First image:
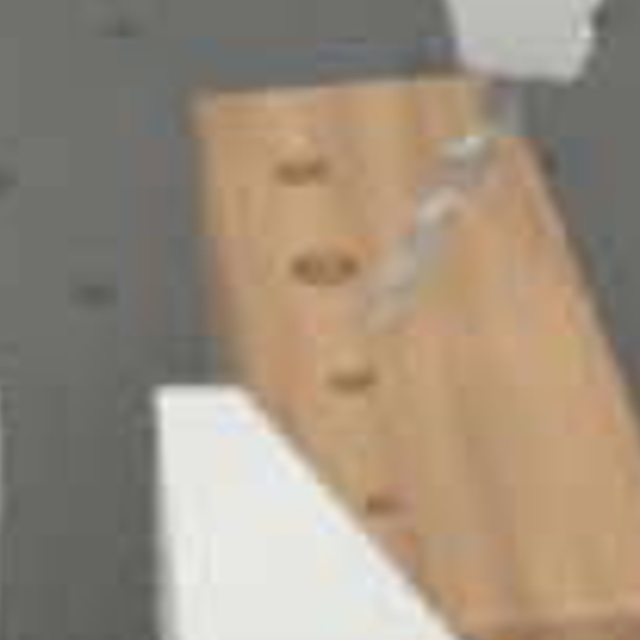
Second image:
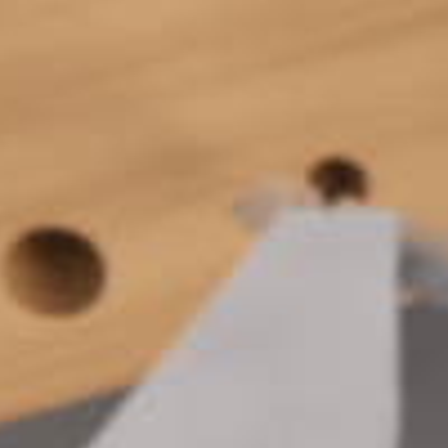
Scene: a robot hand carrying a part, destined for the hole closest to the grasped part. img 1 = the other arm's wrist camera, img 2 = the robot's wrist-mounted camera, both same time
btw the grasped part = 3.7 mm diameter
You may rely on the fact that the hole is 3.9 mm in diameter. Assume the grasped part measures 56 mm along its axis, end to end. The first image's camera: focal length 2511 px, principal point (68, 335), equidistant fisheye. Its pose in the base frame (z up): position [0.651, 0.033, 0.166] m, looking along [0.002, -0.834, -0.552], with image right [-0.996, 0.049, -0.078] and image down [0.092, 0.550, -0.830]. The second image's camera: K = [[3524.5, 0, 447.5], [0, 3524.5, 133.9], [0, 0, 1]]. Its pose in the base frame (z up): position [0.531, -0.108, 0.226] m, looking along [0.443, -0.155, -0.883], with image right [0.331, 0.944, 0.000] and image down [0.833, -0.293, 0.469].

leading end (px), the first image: (373, 313)
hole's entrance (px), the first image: (350, 378)
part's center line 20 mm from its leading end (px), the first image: (453, 181)
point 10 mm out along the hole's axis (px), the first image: (348, 284)
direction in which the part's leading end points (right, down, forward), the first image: [-0.24, 0.54, 0.80]
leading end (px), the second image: (255, 201)
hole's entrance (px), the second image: (336, 187)
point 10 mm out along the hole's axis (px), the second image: (331, 270)
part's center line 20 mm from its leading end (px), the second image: (333, 228)
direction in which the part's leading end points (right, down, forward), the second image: [-0.27, -0.05, 0.96]
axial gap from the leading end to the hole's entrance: 4 mm
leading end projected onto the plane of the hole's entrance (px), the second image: (258, 169)
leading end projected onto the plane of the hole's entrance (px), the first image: (373, 350)
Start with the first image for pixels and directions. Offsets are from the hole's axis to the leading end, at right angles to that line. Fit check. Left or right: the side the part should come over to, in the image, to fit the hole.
Left
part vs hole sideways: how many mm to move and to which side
2 mm, left
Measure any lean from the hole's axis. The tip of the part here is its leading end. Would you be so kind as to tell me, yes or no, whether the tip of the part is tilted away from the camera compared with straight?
Yes
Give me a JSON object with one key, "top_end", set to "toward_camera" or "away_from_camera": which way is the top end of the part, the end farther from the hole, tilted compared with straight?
{"top_end": "toward_camera"}
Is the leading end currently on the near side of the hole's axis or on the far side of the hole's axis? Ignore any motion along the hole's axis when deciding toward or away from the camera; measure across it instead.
far side
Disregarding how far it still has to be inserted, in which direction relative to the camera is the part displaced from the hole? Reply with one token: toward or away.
away
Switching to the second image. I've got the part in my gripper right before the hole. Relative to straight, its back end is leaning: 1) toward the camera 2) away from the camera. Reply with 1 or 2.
1
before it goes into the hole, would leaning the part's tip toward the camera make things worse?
no
